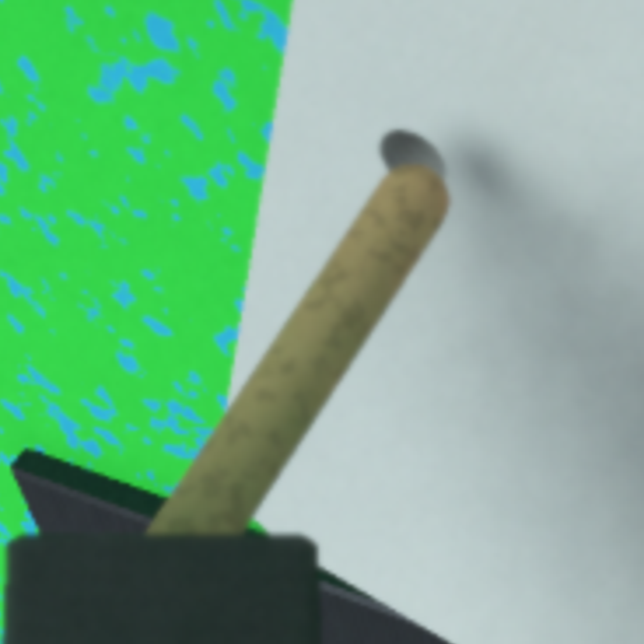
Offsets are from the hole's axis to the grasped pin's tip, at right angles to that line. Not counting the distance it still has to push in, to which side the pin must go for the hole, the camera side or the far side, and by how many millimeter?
To the far side, 4.7 mm.
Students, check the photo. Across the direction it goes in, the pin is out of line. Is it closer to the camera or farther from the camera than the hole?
Closer
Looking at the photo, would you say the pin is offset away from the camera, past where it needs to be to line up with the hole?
No
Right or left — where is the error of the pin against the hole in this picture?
Right
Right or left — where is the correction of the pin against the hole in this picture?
Left
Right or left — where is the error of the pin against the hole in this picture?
Right
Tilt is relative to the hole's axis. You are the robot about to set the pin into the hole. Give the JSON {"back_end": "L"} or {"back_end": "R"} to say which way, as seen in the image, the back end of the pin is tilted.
{"back_end": "R"}
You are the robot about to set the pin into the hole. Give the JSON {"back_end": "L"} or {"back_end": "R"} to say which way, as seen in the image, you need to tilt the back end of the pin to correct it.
{"back_end": "L"}
